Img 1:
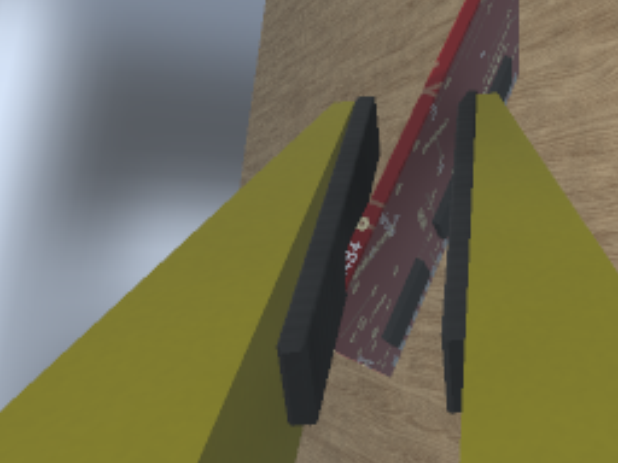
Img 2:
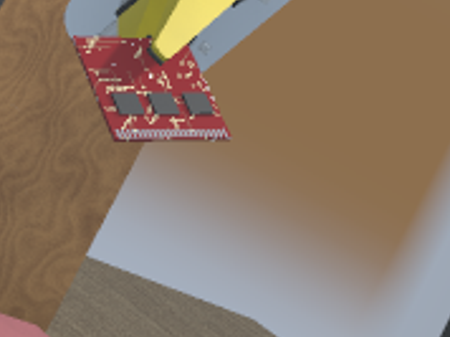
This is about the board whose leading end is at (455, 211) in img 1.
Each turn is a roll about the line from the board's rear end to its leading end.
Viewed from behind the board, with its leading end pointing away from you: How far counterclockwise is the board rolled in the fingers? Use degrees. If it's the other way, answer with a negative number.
-25
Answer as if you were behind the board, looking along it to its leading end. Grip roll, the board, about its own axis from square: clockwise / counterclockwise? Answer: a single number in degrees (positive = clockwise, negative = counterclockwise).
25
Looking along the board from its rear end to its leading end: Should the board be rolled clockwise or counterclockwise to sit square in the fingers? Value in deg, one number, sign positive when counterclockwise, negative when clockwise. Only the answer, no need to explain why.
25
